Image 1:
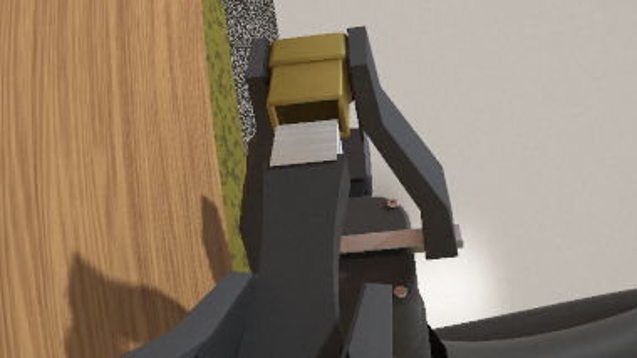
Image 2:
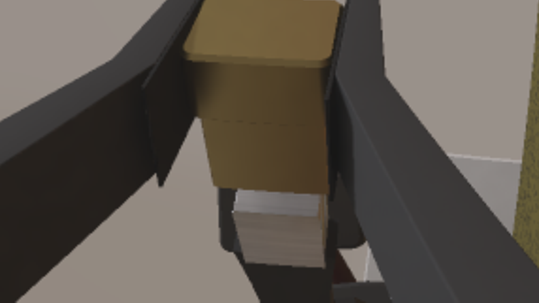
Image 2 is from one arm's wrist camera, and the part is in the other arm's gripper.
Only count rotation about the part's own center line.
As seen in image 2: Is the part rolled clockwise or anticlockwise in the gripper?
Clockwise
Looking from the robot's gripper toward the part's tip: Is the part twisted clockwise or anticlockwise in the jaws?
Anticlockwise
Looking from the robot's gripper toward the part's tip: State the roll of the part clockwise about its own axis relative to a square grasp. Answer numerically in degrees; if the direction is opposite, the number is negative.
-6
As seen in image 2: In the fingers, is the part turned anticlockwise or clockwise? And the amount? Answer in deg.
6° clockwise
